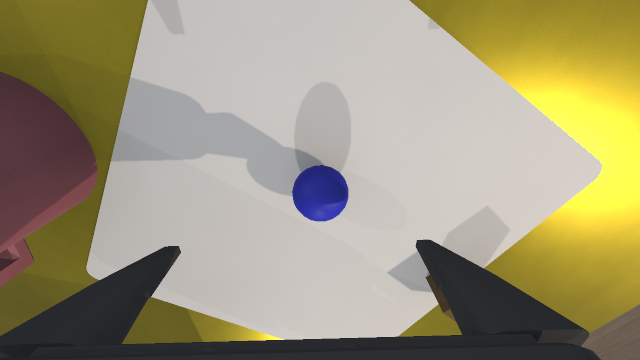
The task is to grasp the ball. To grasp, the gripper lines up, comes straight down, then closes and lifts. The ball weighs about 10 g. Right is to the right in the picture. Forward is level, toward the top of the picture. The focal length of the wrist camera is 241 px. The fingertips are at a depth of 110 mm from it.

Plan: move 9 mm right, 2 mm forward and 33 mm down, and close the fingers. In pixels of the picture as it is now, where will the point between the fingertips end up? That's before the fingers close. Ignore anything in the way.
(318, 202)

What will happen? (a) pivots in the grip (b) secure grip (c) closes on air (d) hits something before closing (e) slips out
b

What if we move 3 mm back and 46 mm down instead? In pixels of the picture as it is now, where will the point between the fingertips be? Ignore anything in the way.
(303, 197)

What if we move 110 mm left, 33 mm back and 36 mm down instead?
(132, 247)

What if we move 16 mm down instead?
(300, 224)

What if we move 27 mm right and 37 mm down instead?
(347, 201)

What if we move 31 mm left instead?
(229, 246)

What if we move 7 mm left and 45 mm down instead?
(292, 195)
